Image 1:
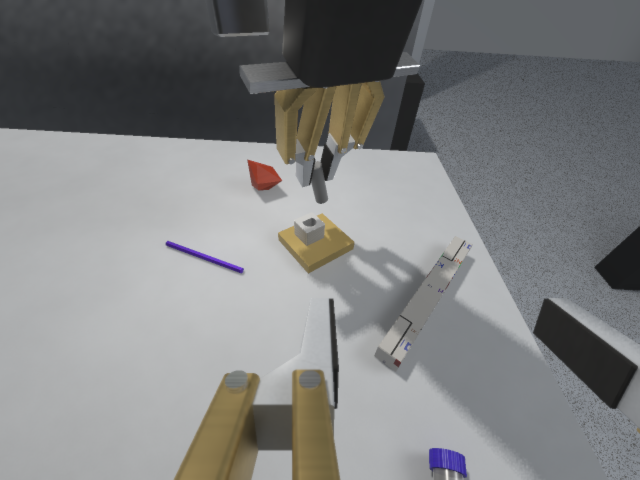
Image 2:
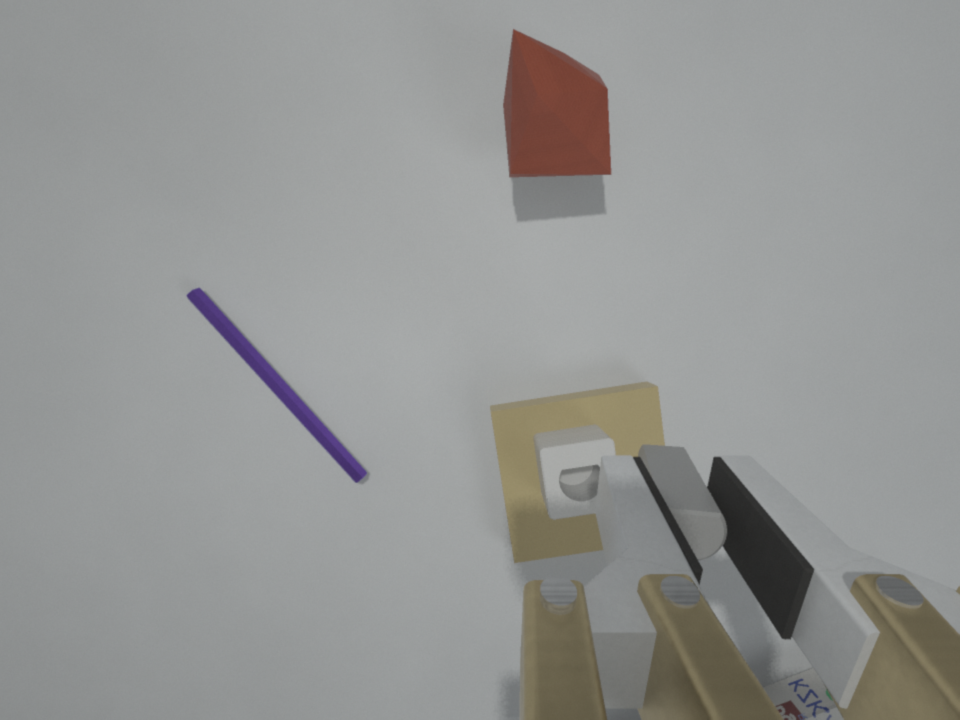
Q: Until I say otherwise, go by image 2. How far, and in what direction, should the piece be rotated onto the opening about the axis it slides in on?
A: 9 degrees counterclockwise
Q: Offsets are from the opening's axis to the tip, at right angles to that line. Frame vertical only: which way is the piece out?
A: Toward the top
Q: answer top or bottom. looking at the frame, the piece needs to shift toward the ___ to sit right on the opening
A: bottom
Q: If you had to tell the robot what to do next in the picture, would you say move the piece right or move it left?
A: I'd say move it left.
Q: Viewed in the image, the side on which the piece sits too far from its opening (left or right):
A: Right
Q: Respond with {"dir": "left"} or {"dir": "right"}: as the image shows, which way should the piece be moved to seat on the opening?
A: {"dir": "left"}
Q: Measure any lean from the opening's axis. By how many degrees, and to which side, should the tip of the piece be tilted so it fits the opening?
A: 14° to the left
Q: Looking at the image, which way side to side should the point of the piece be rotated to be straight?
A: Left
